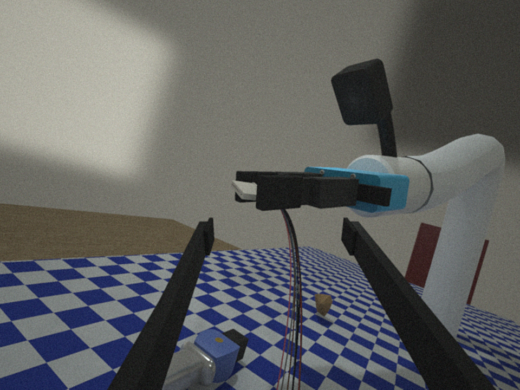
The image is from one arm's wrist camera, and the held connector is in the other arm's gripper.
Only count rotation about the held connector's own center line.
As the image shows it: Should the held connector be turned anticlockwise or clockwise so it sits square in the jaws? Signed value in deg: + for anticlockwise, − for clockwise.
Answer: 19
